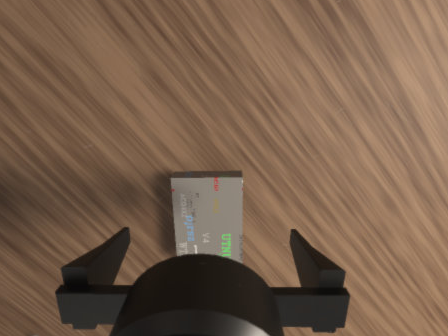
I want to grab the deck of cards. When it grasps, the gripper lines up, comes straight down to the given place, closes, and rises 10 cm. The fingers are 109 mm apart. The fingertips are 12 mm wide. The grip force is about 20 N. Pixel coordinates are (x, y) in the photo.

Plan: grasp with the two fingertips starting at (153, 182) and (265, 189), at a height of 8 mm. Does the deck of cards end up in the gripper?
Yes.
